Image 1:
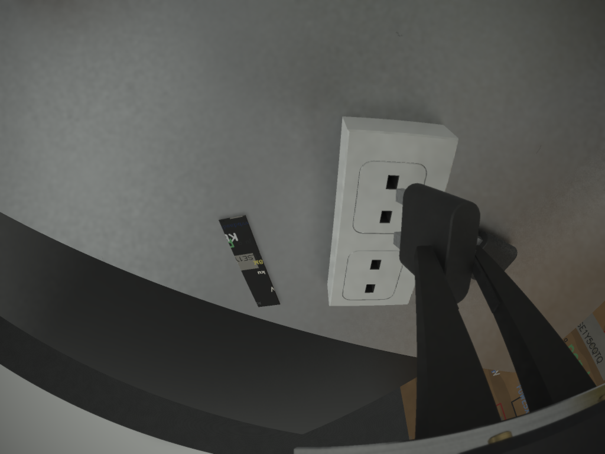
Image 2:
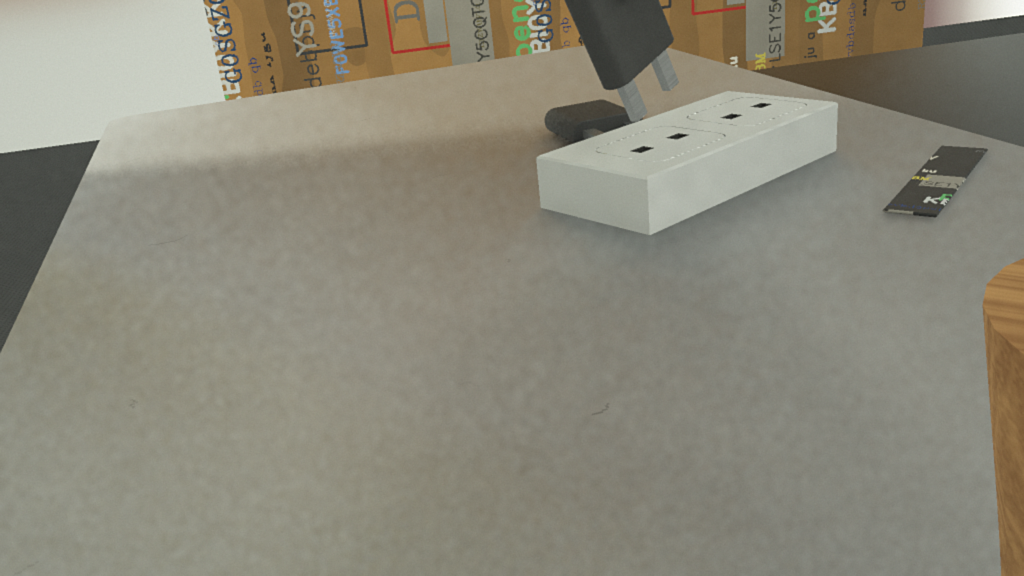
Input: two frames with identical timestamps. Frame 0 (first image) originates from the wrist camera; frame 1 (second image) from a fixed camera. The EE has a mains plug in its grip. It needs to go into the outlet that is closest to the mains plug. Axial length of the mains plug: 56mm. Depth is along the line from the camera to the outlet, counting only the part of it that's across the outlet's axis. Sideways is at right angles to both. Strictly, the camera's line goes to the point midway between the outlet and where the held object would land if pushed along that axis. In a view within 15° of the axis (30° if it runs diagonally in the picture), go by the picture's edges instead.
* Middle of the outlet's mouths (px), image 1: (389, 200)
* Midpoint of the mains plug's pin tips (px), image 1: (398, 216)
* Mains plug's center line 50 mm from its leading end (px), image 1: (453, 251)
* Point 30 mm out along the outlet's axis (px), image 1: (403, 234)
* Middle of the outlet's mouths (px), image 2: (660, 142)
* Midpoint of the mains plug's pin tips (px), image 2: (655, 102)
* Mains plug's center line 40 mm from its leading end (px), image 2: (617, 10)
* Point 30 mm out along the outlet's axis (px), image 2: (657, 67)
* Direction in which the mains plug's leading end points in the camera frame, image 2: [0.43, 0.77, 0.47]
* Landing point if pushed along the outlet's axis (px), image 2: (657, 143)
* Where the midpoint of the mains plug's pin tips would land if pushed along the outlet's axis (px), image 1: (390, 198)
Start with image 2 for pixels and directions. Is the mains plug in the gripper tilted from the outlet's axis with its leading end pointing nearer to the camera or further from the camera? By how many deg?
Further, 10 deg
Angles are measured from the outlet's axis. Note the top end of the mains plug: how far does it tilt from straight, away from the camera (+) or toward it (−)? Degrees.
-10°
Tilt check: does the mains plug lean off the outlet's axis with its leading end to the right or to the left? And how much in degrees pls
Right, 19 deg
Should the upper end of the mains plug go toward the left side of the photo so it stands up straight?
No
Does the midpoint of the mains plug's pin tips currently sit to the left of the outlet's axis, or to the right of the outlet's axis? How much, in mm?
Left, 1.2 mm
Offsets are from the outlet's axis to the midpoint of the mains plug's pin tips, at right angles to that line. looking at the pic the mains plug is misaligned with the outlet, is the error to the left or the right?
to the left
